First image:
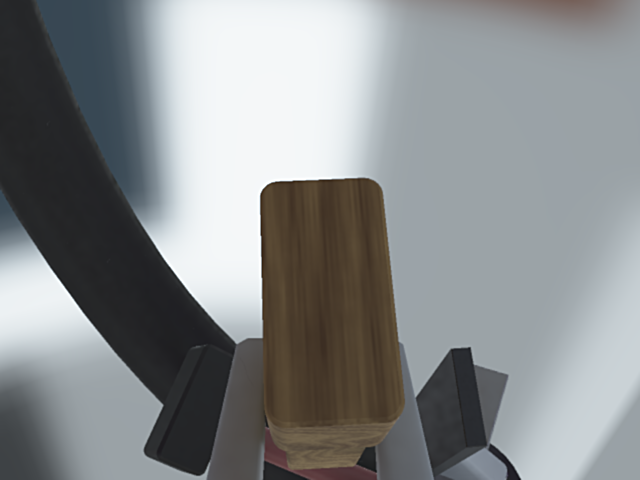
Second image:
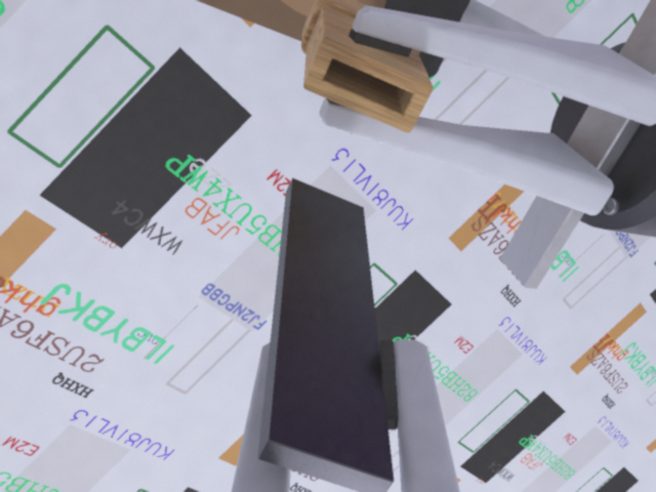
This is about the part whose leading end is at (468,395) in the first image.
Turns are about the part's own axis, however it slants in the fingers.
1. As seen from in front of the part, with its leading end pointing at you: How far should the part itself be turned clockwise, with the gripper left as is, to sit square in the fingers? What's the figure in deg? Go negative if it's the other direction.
26
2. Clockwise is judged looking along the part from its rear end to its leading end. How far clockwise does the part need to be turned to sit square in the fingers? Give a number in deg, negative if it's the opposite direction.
-26
